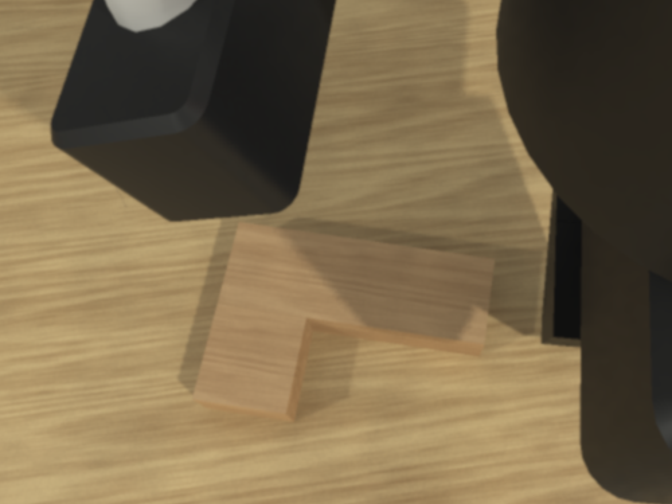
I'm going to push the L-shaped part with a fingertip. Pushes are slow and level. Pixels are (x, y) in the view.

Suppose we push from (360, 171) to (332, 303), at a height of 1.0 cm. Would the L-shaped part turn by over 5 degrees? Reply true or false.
false
